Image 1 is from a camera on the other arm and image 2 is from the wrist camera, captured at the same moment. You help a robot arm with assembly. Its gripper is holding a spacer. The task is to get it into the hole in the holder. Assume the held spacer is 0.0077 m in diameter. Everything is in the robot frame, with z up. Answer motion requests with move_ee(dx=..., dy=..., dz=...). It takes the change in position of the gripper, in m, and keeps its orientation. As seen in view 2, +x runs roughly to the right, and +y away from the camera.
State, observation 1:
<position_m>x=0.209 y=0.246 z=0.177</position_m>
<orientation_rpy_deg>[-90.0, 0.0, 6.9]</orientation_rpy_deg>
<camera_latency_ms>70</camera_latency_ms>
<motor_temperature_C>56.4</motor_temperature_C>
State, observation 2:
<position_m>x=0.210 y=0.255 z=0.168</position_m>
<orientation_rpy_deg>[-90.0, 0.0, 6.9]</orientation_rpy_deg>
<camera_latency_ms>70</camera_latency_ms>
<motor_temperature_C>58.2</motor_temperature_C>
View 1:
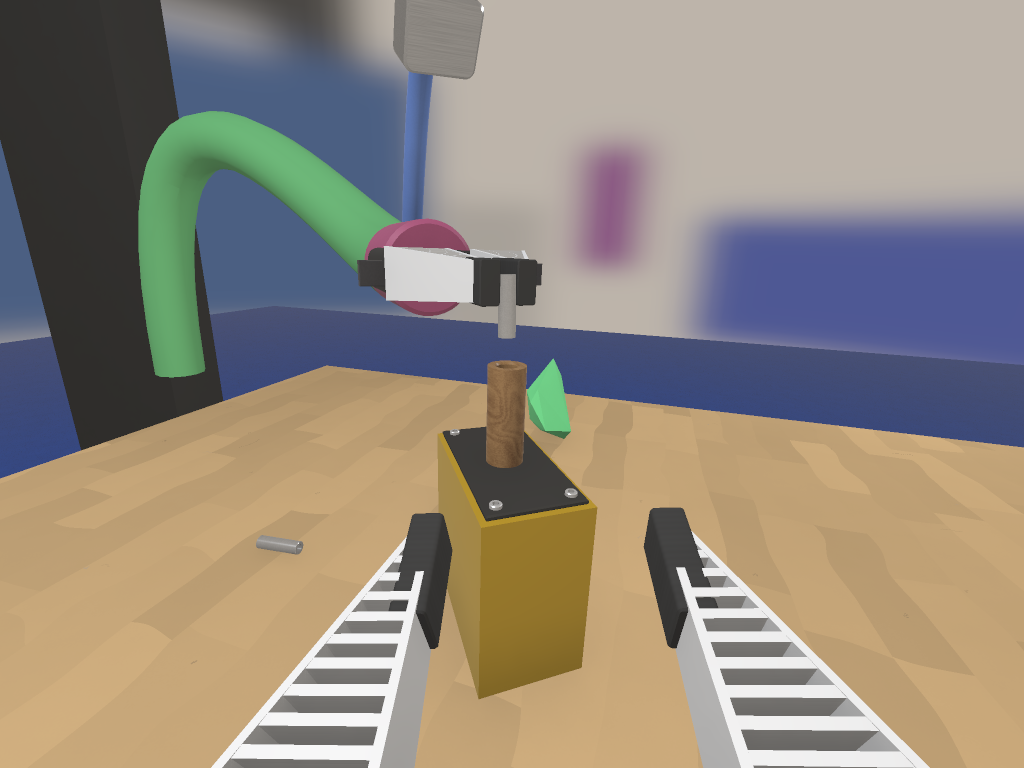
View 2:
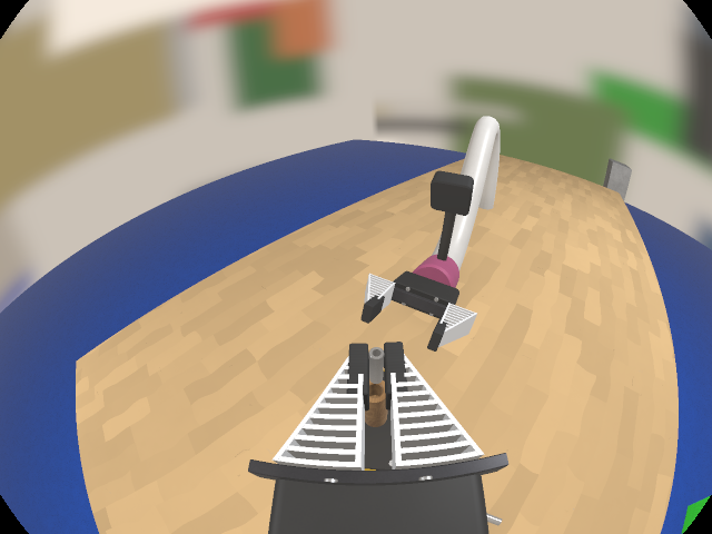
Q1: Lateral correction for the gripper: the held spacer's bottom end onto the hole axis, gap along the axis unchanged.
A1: move_ee(dx=-0.001, dy=-0.001, dz=0.000)
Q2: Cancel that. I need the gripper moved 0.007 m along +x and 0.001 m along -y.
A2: move_ee(dx=0.007, dy=-0.001, dz=0.000)
